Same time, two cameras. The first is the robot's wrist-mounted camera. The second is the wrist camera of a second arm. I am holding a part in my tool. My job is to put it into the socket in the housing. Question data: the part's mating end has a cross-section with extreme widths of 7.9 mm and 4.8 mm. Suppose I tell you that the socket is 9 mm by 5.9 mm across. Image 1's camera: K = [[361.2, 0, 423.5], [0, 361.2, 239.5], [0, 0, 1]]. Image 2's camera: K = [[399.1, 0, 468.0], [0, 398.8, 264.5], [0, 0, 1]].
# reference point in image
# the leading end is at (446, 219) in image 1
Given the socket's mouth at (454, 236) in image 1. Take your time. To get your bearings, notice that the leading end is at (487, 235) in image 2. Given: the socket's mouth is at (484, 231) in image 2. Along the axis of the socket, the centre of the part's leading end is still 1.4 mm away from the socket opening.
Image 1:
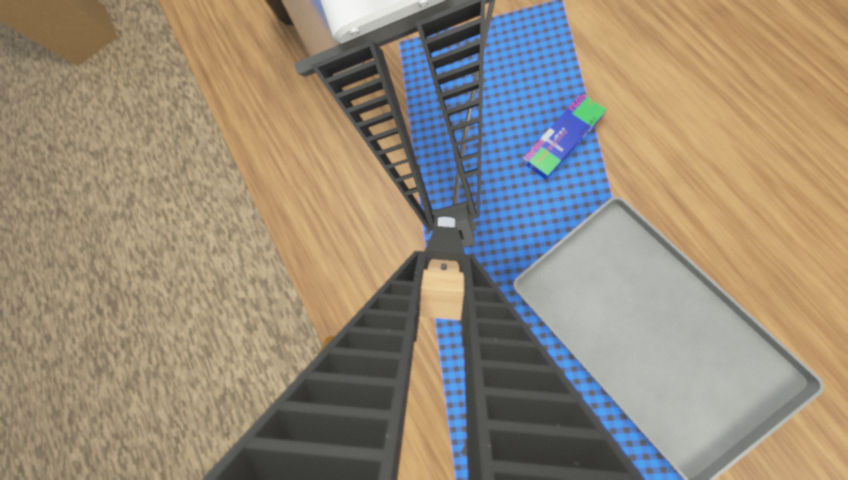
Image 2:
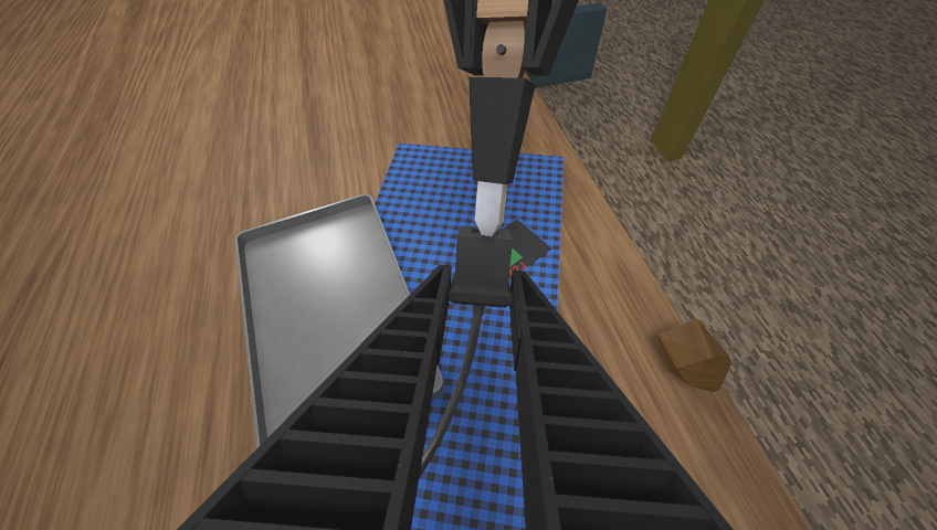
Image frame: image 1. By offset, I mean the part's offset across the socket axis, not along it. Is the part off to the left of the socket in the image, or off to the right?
It's off to the left.
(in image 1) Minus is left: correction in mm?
4 mm
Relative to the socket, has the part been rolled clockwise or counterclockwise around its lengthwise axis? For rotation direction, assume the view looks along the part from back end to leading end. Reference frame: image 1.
clockwise
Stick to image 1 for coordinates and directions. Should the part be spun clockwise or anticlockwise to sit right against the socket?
anticlockwise
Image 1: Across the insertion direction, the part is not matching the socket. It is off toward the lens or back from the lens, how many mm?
Toward the lens, 10 mm.
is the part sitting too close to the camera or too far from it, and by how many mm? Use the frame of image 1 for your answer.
too close to the camera, 10 mm
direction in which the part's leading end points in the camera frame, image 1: [0.08, -0.46, 0.89]
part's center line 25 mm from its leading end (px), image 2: (495, 150)
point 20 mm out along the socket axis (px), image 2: (489, 170)
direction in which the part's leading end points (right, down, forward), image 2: [-0.08, 0.95, 0.29]
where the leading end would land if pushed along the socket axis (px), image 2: (487, 239)
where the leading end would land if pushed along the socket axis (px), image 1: (446, 218)
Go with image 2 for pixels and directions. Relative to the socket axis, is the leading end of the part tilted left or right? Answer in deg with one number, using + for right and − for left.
-1
